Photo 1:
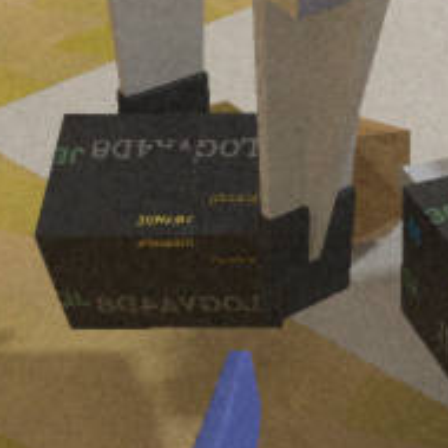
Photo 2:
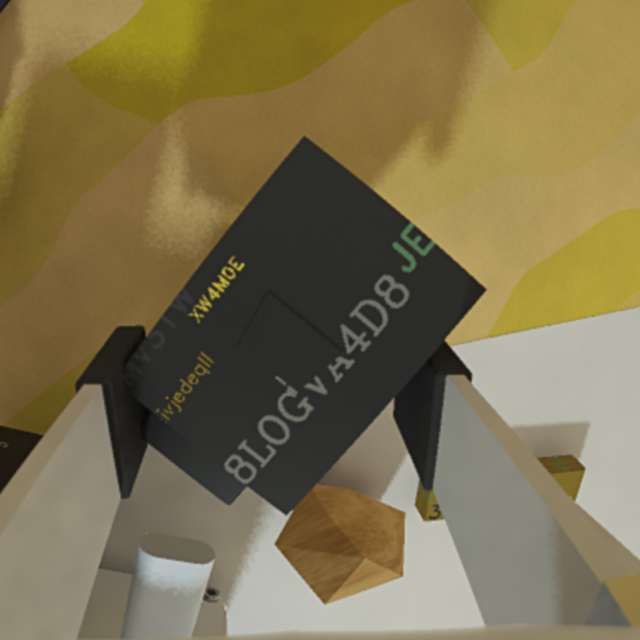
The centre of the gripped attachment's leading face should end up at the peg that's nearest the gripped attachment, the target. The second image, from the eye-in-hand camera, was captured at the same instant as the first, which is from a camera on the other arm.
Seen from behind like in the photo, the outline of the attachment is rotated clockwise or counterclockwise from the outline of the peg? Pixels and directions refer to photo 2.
clockwise
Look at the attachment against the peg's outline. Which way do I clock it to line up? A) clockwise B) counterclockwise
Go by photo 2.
B
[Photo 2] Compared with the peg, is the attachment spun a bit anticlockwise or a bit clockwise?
clockwise
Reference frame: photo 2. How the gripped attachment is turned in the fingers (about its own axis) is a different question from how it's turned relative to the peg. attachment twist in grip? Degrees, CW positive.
+7°
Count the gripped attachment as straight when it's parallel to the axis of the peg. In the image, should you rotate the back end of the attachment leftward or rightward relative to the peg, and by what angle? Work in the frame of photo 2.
Leftward, 22°
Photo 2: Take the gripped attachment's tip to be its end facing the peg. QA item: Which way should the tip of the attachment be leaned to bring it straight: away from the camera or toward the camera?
The tip should be leaned 4° away from the camera.
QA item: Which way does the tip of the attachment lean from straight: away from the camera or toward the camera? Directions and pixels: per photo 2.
The tip leans 4° toward the camera.
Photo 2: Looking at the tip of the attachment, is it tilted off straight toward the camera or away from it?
Toward
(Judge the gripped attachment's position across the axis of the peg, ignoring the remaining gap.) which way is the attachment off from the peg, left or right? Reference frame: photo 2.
left
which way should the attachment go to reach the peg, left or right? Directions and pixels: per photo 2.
right
